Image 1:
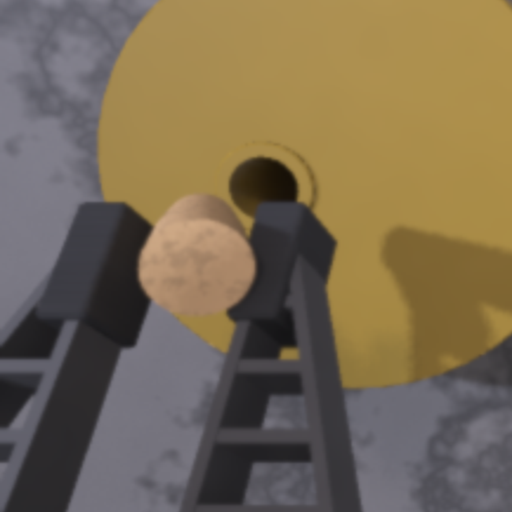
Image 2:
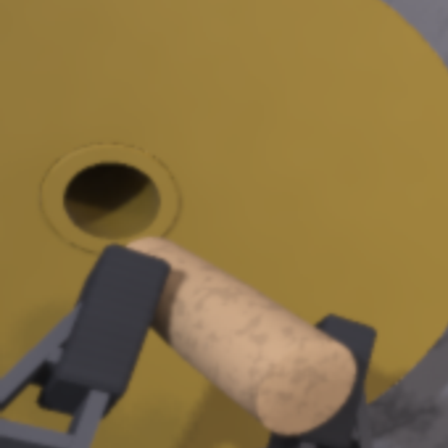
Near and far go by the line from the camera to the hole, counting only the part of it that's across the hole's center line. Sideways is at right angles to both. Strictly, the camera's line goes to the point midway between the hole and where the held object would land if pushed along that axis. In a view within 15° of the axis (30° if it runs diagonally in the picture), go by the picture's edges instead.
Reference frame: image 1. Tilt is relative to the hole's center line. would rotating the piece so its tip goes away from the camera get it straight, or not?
no
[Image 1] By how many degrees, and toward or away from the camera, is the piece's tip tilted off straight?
18 degrees, away from the camera.
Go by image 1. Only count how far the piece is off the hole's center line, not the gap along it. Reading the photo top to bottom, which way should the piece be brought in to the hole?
Toward the top
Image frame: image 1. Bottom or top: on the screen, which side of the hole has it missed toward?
bottom
